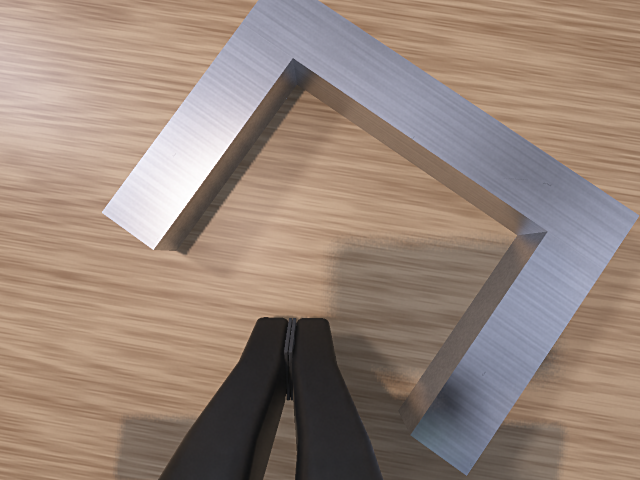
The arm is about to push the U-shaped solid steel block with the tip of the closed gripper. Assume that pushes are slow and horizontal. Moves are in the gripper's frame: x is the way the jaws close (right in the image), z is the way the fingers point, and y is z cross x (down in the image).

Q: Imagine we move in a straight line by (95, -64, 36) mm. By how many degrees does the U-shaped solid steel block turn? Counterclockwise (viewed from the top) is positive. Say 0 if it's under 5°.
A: 30

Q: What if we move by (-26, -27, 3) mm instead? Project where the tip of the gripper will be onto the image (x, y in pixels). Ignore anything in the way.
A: (200, 258)

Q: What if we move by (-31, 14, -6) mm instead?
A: (193, 389)
